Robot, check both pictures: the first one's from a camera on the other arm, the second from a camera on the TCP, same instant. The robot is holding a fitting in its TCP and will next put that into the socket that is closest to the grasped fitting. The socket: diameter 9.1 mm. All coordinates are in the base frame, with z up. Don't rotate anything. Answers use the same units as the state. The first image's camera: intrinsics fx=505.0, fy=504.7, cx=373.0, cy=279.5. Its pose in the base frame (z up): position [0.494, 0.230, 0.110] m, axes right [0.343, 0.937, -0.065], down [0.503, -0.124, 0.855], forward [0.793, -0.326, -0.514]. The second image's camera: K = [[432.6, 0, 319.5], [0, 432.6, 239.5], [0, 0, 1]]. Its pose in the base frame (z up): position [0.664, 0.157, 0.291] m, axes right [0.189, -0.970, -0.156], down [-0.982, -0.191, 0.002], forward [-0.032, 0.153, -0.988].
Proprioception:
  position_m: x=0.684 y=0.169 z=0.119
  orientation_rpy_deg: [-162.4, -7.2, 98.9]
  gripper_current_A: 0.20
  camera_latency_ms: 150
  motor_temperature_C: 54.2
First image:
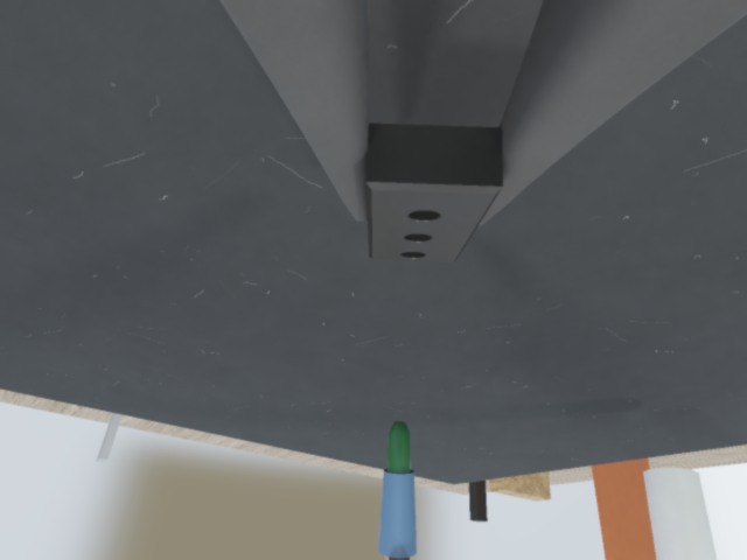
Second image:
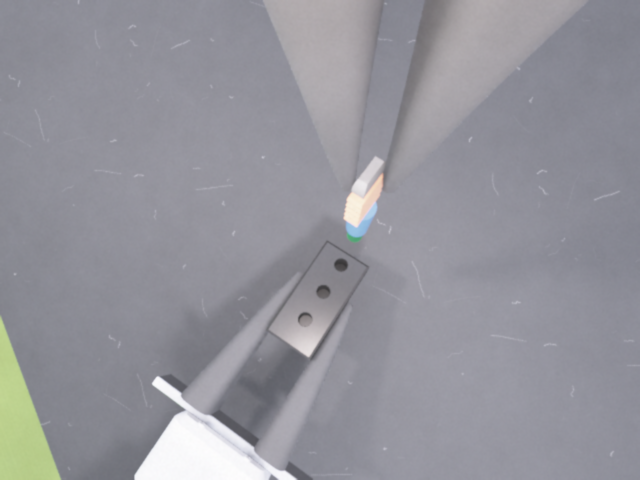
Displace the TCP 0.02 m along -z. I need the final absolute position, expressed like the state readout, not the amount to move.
x=0.684 y=0.169 z=0.099
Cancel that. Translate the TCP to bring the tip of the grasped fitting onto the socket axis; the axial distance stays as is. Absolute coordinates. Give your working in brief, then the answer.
Now at x=0.684 y=0.169 z=0.119
Move by x=-0.001 y=0.004 z=0.001
x: 0.684 - 0.001 = 0.683
y: 0.169 + 0.004 = 0.173
z: 0.119 + 0.001 = 0.120
=> x=0.683 y=0.173 z=0.120
